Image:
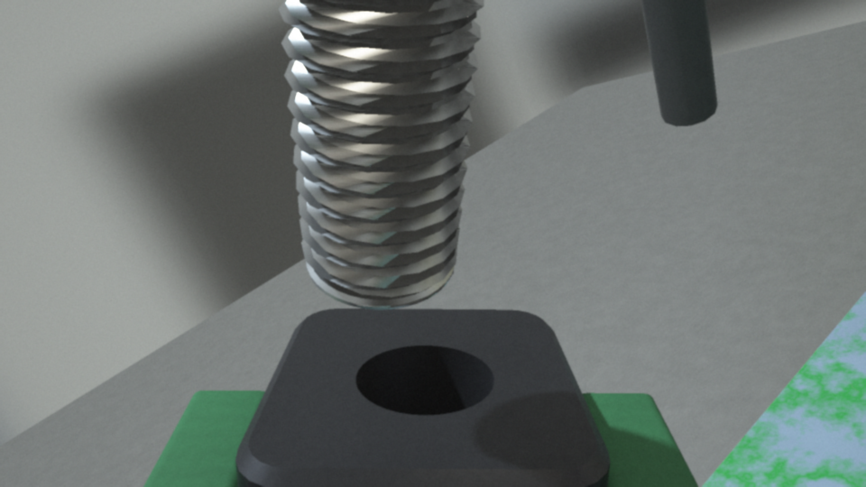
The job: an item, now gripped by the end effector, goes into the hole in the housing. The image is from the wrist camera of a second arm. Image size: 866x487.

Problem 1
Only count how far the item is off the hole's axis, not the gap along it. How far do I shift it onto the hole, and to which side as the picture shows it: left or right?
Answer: 4.9 mm to the right
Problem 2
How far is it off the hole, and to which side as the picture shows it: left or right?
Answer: 4.9 mm to the left
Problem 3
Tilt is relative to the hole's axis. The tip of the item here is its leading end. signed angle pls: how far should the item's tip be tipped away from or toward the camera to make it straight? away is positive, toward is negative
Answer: -21.0°
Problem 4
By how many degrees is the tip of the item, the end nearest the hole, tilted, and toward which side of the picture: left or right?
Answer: 1.6° to the left
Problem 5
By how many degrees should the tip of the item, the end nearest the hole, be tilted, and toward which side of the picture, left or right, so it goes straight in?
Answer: 1.6° to the right
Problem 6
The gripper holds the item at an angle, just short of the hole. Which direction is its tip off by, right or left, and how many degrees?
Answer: Left, 1.6 degrees
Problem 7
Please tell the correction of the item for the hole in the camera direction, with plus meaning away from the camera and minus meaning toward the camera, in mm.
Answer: +6.1 mm
